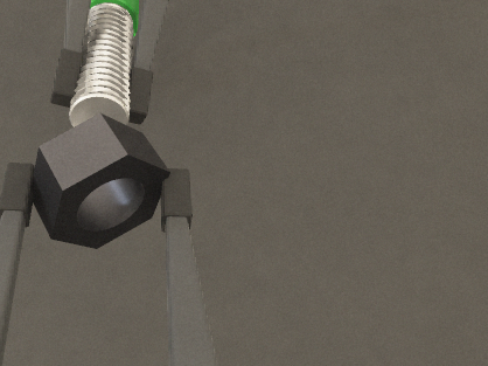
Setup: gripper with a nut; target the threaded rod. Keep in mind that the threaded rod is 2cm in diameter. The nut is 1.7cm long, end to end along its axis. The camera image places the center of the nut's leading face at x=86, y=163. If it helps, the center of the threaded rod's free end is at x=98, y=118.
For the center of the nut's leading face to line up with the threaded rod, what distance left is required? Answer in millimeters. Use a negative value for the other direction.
-2.5
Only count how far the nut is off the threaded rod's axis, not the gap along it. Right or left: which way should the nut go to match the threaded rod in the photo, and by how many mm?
Right, 2.5 mm
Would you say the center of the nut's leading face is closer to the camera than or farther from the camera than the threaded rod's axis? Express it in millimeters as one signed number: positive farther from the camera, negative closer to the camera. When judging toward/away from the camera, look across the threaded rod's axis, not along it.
-4.6
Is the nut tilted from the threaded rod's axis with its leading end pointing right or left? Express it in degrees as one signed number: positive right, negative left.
-28
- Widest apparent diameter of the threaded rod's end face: 57 px
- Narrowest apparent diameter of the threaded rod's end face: 42 px
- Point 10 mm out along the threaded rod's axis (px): x=96, y=140
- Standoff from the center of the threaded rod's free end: 24.6 mm
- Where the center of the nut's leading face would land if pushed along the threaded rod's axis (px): x=92, y=107
